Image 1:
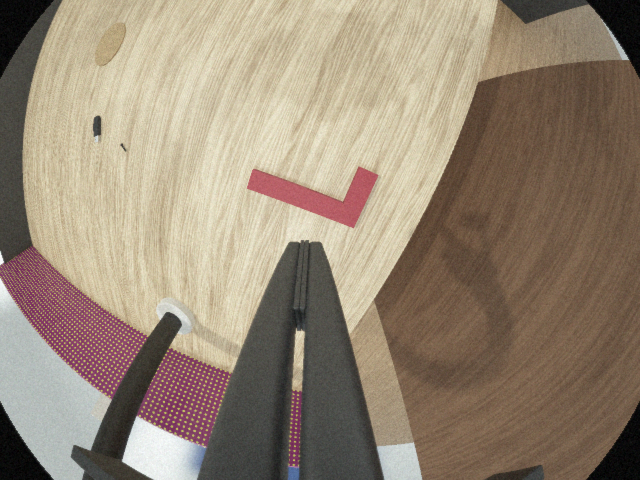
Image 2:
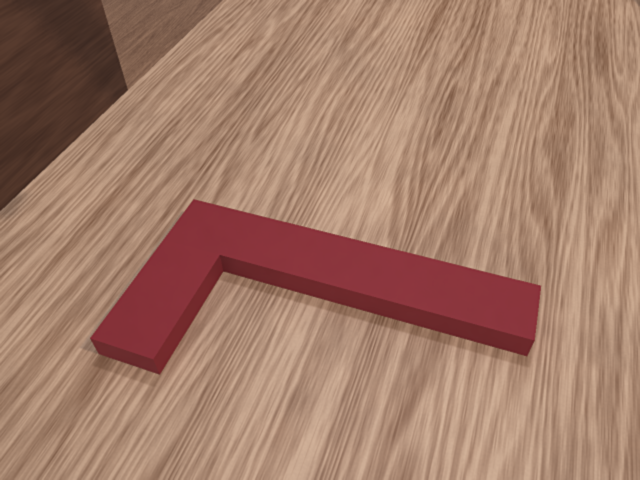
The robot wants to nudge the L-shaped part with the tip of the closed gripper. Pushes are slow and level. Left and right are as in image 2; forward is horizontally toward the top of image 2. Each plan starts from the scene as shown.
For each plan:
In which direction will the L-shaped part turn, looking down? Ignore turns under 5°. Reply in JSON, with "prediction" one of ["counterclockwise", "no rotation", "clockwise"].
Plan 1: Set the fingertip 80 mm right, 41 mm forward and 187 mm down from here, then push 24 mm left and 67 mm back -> {"prediction": "clockwise"}
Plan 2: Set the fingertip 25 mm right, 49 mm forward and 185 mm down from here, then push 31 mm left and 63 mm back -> {"prediction": "clockwise"}
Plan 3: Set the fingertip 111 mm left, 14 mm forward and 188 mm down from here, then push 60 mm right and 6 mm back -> {"prediction": "no rotation"}
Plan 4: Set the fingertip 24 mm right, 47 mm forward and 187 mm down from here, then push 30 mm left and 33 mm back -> {"prediction": "no rotation"}
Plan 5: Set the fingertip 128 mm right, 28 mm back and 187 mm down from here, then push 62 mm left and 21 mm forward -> {"prediction": "no rotation"}
